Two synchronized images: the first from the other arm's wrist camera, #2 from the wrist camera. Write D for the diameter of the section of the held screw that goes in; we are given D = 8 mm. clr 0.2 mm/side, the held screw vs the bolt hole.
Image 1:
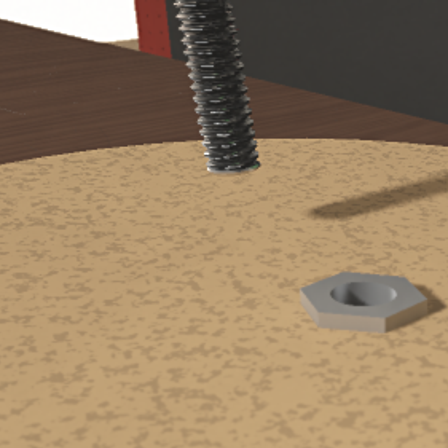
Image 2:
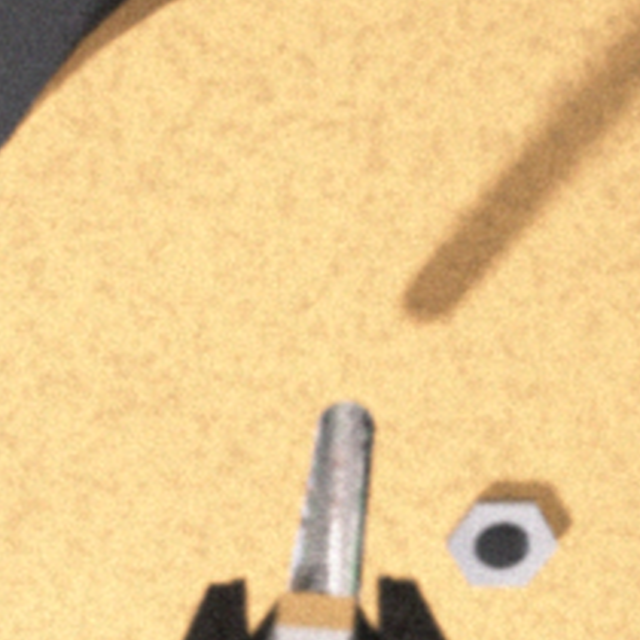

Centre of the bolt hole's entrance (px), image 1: [363, 293]
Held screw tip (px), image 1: [234, 169]
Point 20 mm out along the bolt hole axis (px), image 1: [360, 135]
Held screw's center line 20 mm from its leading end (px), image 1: [207, 21]
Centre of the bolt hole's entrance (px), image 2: [502, 545]
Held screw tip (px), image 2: [346, 424]
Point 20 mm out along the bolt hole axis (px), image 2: [524, 631]
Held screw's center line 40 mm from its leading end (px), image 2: [322, 609]
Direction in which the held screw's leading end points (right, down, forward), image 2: [0.08, -0.45, 0.89]
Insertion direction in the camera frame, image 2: [-0.02, -0.45, 0.89]
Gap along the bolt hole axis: 7.7 mm
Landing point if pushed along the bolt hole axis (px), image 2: [344, 397]
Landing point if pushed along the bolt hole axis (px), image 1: [239, 221]

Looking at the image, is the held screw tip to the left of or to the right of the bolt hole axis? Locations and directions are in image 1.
Left

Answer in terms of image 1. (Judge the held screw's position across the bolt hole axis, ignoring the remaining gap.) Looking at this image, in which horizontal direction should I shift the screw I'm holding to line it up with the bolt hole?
To the right.

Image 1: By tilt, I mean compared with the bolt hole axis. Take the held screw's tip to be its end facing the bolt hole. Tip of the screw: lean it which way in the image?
Left

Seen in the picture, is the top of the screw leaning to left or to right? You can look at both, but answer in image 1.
left

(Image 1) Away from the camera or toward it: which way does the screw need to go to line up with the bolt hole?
toward

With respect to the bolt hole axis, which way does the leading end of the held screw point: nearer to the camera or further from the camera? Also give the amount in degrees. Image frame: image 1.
Nearer, 2 degrees

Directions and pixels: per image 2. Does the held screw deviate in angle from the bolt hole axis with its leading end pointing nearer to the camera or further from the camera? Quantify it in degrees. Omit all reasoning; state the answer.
Further, 1 degree
